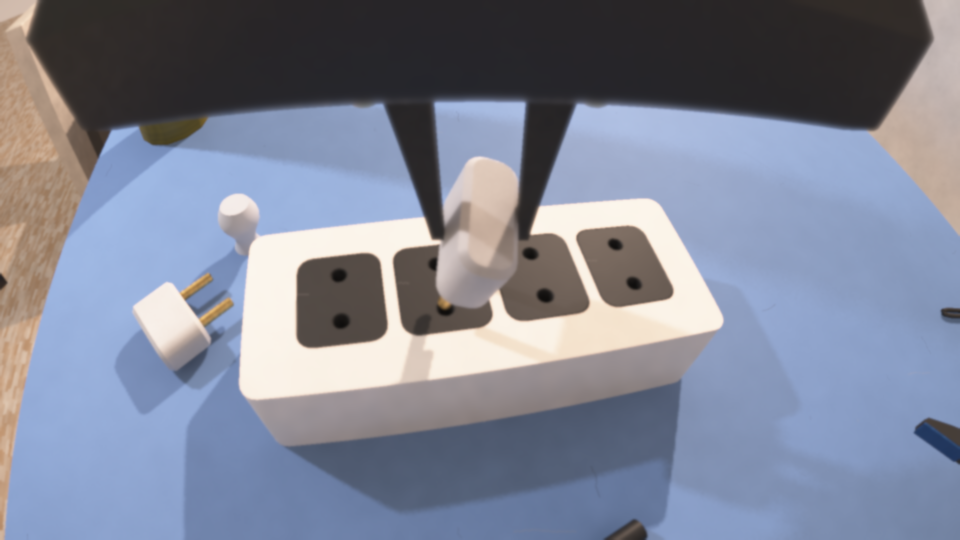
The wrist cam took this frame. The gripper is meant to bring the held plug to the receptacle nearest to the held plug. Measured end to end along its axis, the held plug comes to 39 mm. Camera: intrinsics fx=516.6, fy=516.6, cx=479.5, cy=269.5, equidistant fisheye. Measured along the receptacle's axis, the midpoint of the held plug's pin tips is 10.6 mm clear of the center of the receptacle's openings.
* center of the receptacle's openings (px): [440, 285]
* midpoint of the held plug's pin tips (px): [446, 275]
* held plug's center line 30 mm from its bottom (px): [480, 227]
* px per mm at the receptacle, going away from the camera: 2.4
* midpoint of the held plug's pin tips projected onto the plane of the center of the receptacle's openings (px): [445, 295]
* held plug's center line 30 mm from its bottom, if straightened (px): [449, 205]
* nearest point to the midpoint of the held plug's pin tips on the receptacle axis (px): [441, 265]
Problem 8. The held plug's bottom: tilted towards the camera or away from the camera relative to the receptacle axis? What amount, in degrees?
away, 13°
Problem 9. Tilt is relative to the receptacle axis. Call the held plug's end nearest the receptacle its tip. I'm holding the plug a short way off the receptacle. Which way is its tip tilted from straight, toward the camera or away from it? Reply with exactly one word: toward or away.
away
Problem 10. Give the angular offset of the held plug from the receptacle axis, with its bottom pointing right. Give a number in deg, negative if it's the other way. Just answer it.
-16
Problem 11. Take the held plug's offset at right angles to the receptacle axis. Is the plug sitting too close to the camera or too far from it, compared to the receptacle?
Too close
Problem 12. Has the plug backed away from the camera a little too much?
No
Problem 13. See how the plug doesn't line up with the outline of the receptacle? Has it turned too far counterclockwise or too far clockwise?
clockwise
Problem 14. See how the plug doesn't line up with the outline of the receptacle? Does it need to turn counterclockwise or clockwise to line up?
counterclockwise
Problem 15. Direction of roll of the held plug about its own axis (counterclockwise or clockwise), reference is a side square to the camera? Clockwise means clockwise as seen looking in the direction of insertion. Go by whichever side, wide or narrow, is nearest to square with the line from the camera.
counterclockwise
